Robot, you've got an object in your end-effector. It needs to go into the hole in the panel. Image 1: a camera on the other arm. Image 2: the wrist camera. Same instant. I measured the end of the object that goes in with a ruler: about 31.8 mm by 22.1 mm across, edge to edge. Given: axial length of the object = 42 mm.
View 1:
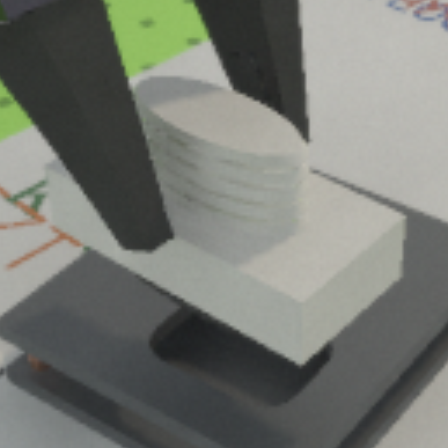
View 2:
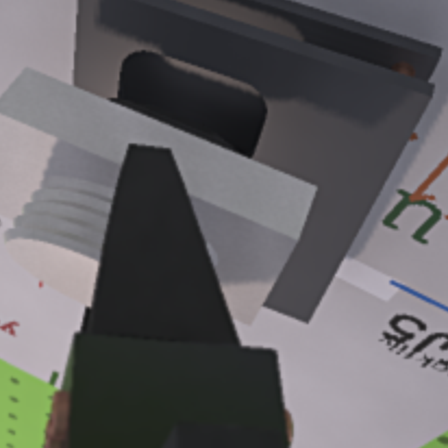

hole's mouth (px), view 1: [240, 344]
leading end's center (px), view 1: [225, 304]
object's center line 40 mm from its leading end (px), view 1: [217, 124]
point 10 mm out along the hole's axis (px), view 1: [238, 306]
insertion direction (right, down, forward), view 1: [0.01, 0.76, 0.65]
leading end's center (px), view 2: [176, 136]
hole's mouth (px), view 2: [188, 110]
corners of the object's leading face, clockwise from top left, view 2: [146, 101], [219, 131], [206, 169], [137, 140]
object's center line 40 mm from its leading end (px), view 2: [96, 275]
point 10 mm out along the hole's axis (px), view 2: [172, 138]
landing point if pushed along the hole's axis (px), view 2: [194, 103]
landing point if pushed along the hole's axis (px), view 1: [228, 349]

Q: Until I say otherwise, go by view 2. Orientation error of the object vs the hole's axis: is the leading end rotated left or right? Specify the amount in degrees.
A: right, 1°

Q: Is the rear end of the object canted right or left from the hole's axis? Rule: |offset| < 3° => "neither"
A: neither
